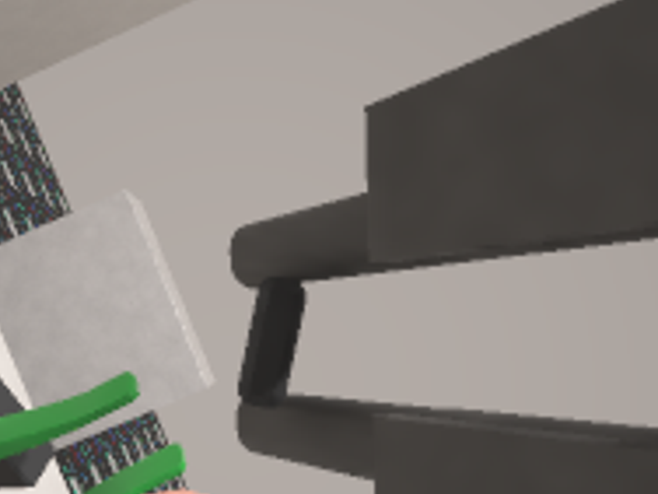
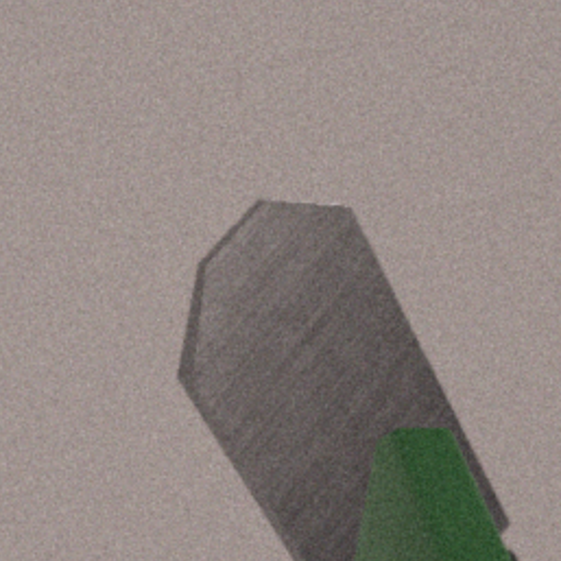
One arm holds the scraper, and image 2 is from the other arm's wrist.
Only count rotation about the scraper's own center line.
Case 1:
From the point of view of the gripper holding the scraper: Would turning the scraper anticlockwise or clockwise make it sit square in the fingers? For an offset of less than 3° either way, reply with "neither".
Anticlockwise
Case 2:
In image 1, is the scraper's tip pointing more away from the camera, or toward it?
Away
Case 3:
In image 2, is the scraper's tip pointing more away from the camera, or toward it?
Toward
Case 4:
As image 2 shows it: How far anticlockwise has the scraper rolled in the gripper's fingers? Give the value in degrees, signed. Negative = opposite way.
14
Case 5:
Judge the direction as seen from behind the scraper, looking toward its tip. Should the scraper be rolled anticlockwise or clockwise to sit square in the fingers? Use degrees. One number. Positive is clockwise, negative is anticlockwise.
-14
